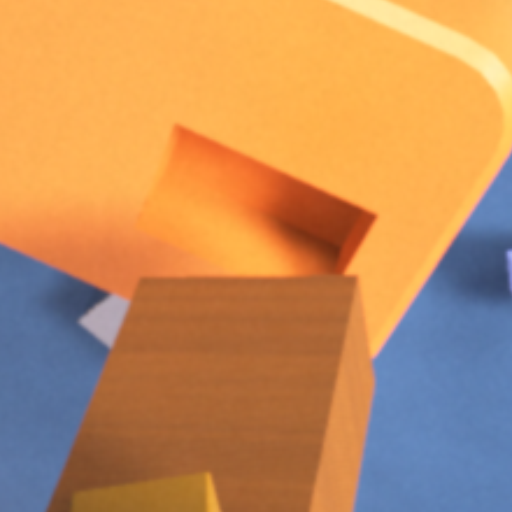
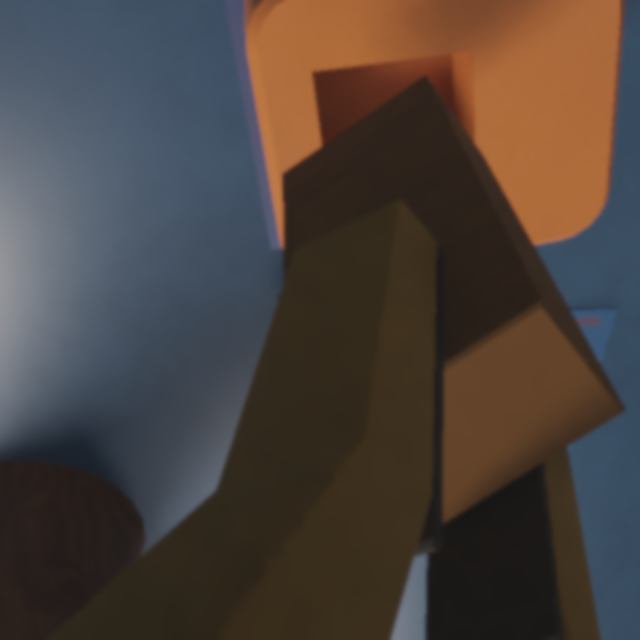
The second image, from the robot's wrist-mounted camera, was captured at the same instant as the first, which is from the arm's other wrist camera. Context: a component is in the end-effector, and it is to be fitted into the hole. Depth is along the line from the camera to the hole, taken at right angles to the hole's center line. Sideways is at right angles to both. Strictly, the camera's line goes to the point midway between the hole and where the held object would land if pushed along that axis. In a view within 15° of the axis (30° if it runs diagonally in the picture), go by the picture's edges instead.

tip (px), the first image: [258, 327]
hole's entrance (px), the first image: [251, 221]
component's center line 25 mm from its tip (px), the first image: [217, 476]
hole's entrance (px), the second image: [398, 111]
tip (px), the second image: [385, 163]
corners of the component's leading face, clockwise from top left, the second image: [282, 172], [425, 73], [483, 154], [349, 244]
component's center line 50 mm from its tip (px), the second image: [448, 381]
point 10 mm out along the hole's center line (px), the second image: [409, 133]
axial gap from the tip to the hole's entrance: 19.1 mm
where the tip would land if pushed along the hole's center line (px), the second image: [366, 117]
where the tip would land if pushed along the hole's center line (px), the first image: [291, 238]
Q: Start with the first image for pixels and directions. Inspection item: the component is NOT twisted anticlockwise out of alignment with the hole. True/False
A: False
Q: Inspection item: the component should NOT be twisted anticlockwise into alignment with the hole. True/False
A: True
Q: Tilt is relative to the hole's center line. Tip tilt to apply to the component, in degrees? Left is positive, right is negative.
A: -3°
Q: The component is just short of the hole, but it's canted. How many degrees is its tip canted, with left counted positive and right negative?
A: +3°
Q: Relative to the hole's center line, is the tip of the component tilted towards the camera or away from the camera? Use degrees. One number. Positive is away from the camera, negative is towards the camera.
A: 0
